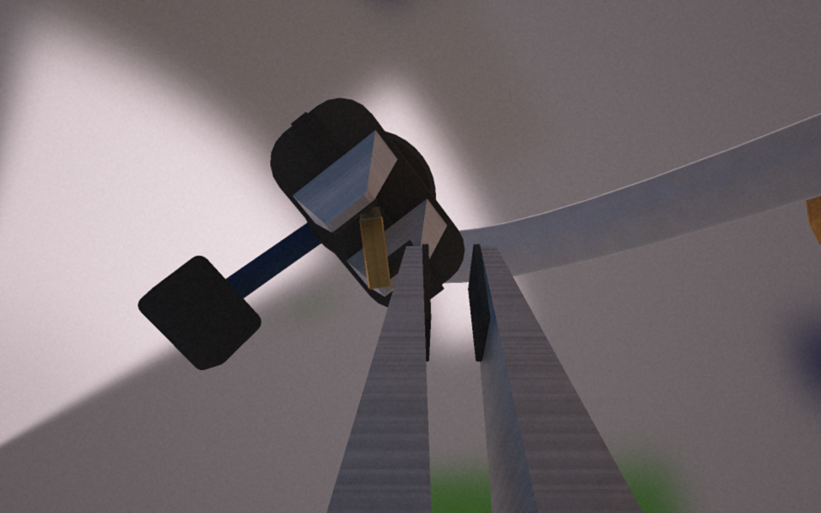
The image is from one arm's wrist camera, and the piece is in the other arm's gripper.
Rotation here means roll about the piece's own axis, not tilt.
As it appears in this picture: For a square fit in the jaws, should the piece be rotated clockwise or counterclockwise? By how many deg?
31° counterclockwise
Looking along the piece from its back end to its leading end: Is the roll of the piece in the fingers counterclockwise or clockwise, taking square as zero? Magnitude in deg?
31° counterclockwise
